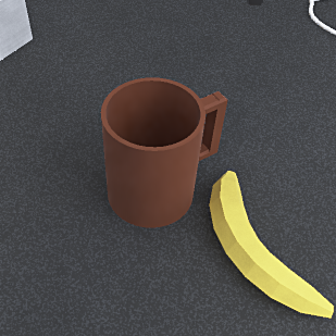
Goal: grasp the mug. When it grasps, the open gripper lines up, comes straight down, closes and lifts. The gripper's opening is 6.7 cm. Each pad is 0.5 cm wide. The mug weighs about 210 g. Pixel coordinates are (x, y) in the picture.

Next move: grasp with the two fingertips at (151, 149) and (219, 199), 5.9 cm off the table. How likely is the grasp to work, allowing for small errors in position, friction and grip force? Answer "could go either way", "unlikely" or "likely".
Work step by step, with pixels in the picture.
Way in: clear.
The fingers overlap it by 3.5 cm from their tips.
Width at the pads: 0.3 cm
Once gripped, the pads press on it about 5° from head-on.
Weight: about 210 g
Center of mass: (158, 158), 3.5 cm horizontally from the middle of where it's gripped
The pads can hold that.
Answer: likely
